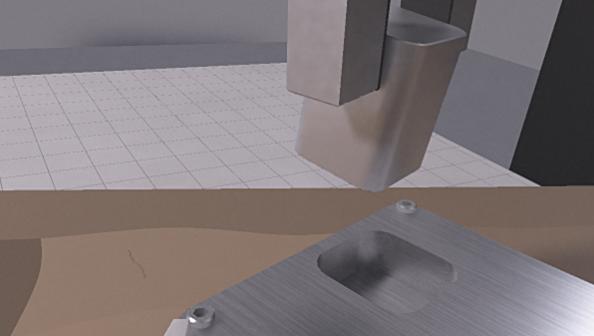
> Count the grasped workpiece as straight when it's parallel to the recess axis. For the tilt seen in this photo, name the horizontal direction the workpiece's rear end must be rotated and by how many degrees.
Left, 6°
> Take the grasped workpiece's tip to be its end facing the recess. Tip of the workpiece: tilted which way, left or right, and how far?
6° to the left
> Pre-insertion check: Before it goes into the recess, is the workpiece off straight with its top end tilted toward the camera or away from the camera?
Its top end is tilted 4° toward the camera.
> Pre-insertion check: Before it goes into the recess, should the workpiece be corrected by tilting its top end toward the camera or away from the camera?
Its top end should be tilted 4° away from the camera.
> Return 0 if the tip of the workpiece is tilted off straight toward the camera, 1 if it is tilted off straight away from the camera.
1
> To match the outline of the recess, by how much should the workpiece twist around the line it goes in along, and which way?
Clockwise, 4°.
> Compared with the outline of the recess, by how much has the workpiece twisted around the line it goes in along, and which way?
Anticlockwise, 4°.
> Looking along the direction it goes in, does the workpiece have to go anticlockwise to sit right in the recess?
No
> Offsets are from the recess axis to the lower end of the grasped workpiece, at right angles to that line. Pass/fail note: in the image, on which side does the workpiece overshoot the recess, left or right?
Left
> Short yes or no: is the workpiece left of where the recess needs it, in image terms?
Yes
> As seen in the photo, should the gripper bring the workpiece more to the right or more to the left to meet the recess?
It should bring it more to the right.
